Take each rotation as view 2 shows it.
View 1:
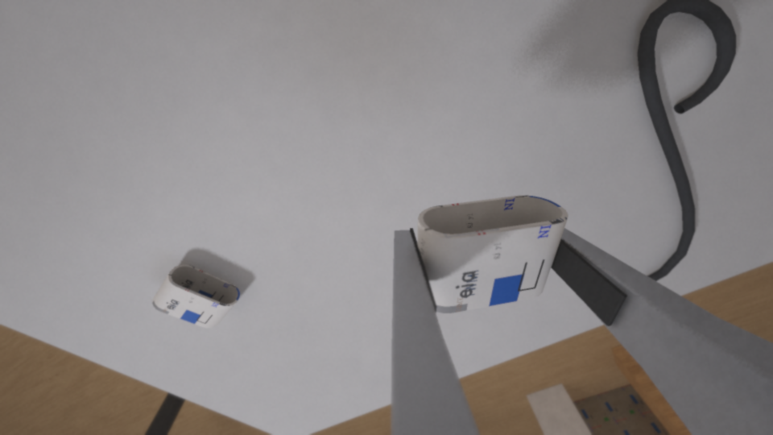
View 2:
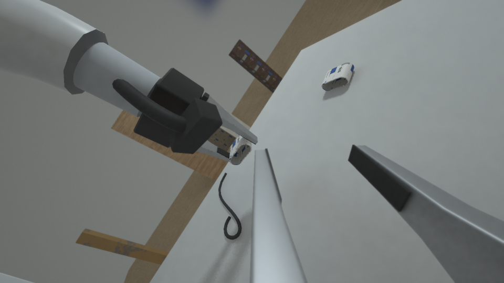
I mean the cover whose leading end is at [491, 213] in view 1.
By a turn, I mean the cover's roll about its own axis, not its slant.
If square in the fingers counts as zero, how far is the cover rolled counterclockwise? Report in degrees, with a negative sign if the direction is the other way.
6.7
